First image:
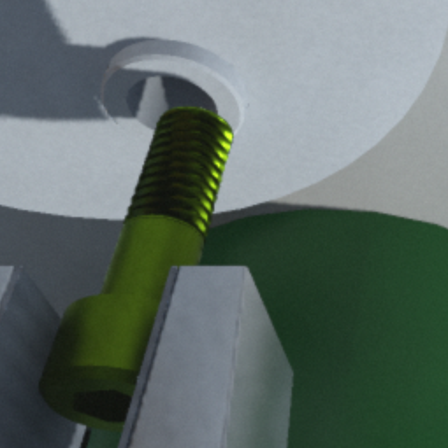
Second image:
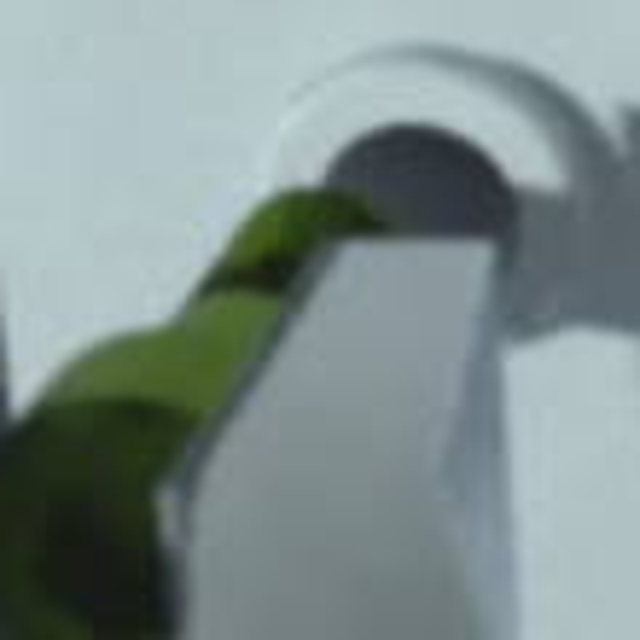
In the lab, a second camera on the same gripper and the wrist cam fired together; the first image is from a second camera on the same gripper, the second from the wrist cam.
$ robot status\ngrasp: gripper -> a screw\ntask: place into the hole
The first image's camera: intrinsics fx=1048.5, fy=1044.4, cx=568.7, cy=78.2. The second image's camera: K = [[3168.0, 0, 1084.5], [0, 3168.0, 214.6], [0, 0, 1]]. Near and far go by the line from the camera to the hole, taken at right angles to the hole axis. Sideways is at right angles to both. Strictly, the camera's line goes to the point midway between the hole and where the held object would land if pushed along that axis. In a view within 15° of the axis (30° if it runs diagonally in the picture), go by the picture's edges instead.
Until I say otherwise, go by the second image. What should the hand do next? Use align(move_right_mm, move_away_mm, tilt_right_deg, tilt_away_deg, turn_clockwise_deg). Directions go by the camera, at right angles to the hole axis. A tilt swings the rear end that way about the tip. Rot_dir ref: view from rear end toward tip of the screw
align(2.7, -2.5, 1, 4, 0)
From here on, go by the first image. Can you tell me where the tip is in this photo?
(196, 128)
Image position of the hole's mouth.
(172, 107)
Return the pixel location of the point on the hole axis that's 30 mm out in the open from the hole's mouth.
(90, 351)
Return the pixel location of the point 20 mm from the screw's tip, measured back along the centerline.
(145, 294)
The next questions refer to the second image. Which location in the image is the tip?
(322, 264)
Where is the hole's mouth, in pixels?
(419, 218)
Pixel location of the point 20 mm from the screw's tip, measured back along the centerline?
(206, 440)
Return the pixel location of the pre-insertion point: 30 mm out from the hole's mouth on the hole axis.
(243, 531)
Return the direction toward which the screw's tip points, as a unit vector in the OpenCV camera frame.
[0.00, -0.33, 0.94]
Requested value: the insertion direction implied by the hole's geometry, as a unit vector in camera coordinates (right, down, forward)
[0.03, -0.39, 0.92]
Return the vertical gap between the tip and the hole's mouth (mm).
4
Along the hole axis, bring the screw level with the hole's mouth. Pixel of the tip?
(342, 230)
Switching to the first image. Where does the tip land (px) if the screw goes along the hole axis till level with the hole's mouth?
(204, 102)
